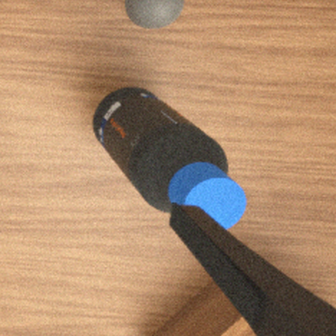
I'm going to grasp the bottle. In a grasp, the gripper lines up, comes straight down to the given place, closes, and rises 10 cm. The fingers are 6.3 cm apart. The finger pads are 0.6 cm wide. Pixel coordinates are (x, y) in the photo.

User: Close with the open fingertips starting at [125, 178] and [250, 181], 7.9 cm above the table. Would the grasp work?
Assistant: Yes.
